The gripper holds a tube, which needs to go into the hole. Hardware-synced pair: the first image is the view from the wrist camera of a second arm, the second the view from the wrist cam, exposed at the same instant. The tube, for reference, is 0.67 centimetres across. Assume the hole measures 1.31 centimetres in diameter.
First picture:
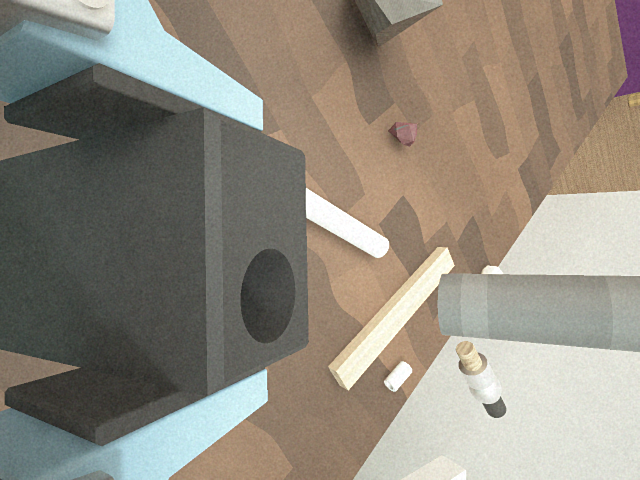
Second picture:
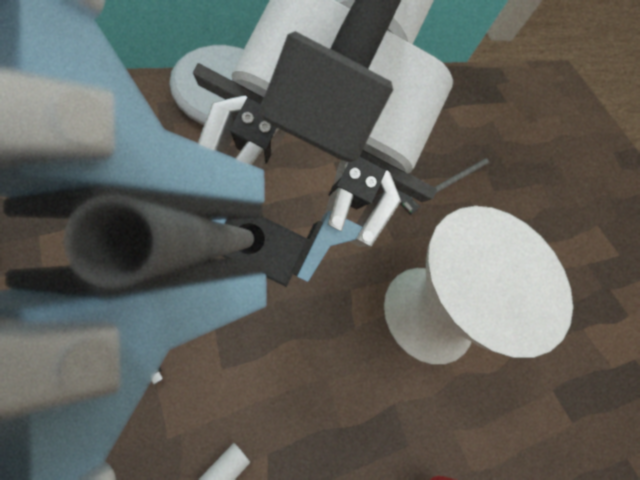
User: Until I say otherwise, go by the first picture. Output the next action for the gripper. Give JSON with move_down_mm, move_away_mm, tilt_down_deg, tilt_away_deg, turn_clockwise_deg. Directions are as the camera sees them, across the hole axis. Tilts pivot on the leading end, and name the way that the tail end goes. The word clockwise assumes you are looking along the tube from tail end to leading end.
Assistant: {"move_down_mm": 0.0, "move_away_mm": 0.0, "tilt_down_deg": 0, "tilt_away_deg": 0, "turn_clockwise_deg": 0}
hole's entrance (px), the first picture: (271, 295)
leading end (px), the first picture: (443, 303)
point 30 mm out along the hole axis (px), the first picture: (513, 307)
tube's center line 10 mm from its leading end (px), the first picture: (549, 309)
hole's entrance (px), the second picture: (249, 238)
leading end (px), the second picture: (244, 238)
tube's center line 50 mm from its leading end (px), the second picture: (222, 239)
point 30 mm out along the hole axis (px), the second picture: (242, 238)
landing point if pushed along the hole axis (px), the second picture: (249, 238)
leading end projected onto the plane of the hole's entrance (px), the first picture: (271, 295)
